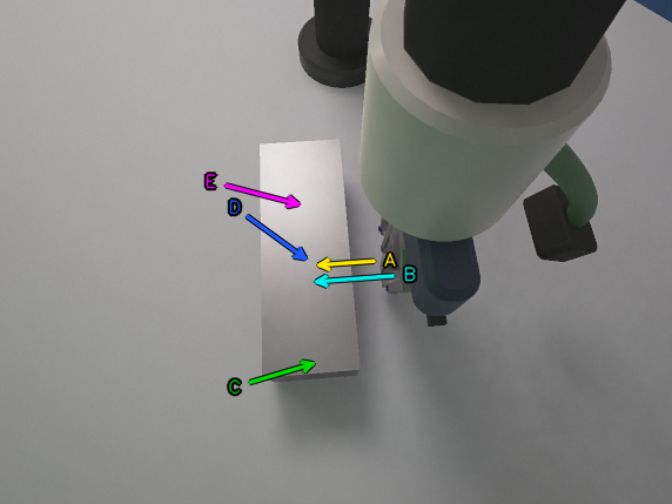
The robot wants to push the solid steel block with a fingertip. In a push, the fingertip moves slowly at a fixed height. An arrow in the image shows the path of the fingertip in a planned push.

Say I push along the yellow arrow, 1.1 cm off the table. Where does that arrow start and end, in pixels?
From (373, 261) to (319, 265)

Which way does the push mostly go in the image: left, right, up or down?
left

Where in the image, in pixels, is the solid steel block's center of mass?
(307, 258)

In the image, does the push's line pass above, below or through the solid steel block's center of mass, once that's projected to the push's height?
Through it

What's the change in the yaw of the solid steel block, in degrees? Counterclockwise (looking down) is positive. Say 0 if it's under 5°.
0
